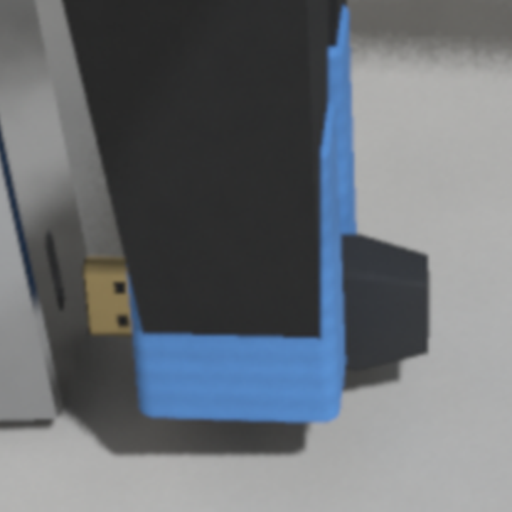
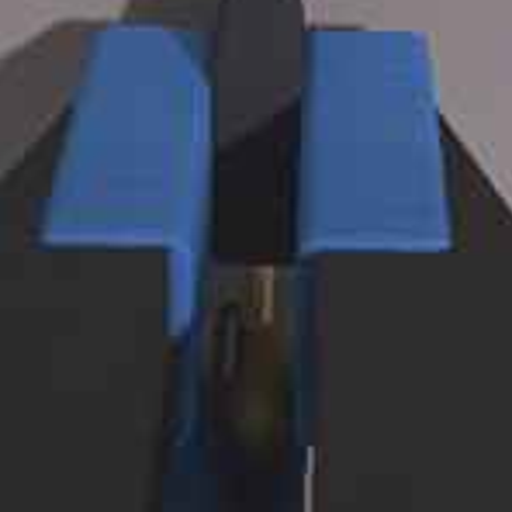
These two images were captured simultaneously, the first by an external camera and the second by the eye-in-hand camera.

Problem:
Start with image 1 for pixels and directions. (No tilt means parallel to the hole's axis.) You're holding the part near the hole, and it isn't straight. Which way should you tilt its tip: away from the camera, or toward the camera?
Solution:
away
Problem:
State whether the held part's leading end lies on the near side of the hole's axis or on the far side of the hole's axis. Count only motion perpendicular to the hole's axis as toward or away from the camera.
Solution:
near side
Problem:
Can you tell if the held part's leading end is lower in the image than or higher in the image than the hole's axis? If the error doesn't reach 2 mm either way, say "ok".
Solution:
lower
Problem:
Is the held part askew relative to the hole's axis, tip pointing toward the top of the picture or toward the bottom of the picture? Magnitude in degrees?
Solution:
up, 4°
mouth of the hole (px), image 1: (55, 270)
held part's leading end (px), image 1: (87, 295)
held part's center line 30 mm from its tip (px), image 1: (419, 303)
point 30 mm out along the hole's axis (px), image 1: (380, 254)
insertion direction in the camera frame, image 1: [-0.97, 0.07, 0.22]
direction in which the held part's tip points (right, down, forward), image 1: [-0.99, 0.00, 0.17]
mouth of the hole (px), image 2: (230, 338)
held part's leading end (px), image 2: (256, 296)
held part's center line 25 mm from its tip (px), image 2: (259, 33)
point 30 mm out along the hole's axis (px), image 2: (231, 41)
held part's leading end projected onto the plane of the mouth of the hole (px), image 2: (256, 324)
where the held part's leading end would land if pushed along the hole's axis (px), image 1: (54, 297)
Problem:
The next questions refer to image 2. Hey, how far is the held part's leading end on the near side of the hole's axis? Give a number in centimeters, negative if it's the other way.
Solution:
-0.2
